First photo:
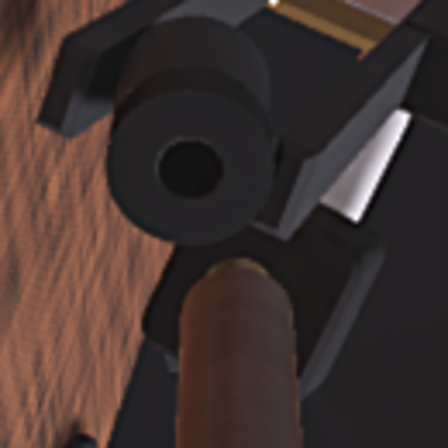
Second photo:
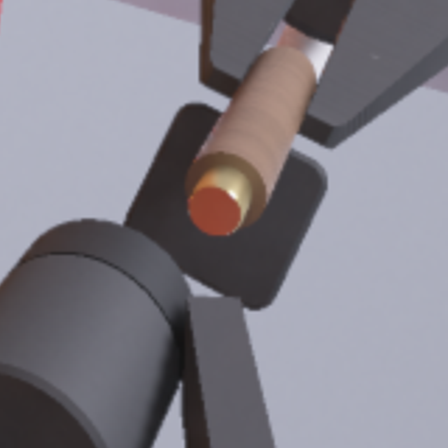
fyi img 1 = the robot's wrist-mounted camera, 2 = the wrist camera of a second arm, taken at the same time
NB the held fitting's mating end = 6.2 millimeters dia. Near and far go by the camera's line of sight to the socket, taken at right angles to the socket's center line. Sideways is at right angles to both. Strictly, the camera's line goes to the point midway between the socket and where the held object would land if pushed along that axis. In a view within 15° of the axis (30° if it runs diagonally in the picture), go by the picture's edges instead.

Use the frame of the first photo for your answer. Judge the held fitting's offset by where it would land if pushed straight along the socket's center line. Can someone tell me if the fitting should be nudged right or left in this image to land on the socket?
It should be nudged left.
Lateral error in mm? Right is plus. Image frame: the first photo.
4.7 mm
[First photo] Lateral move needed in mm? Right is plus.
-4.7 mm
